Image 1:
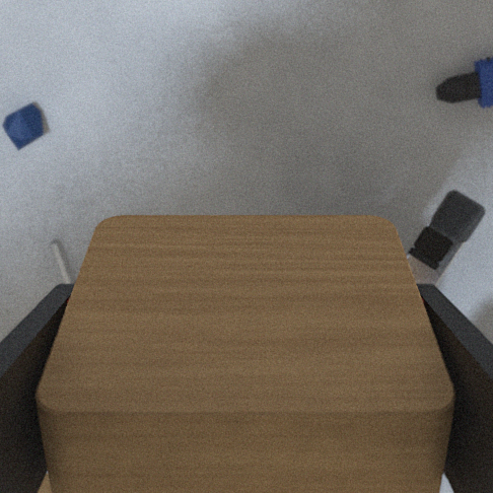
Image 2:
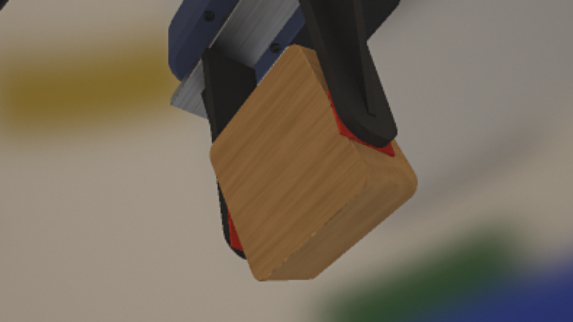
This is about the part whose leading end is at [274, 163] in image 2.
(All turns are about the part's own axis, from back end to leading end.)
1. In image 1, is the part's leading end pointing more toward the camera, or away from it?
away
